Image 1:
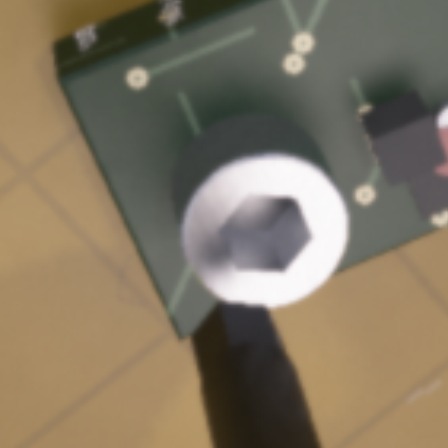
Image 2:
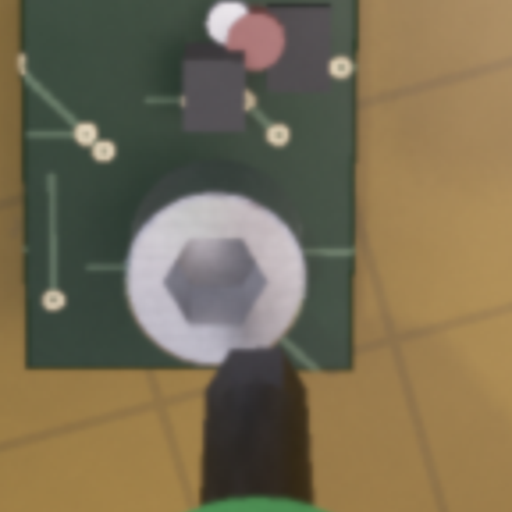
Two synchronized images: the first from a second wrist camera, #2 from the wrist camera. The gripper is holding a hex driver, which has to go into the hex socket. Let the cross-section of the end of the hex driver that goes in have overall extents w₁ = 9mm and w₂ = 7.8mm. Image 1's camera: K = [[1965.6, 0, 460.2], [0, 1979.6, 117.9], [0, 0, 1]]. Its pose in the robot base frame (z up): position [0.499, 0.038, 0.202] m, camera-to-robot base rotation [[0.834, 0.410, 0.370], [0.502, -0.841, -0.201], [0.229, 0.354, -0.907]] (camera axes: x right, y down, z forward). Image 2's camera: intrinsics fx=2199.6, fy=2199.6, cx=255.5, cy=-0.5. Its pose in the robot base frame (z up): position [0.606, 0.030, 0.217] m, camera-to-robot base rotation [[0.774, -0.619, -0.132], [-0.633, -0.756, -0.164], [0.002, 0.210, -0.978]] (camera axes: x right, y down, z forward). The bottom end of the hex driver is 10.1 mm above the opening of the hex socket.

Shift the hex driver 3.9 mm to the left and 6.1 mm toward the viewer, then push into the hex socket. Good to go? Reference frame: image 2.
Yes. It's already straight, so go ahead.
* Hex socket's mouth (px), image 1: (266, 233)
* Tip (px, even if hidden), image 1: (236, 335)
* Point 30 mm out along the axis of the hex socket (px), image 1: (315, 377)
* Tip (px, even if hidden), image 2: (256, 386)
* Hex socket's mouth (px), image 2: (215, 281)
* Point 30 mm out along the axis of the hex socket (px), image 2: (209, 410)
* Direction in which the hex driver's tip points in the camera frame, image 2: [0.00, -0.21, 0.98]
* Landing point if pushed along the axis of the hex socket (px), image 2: (255, 345)
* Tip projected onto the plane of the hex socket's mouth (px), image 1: (223, 289)
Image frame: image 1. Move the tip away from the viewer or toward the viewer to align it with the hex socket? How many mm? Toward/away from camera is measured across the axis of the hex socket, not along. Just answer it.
4.4 mm toward
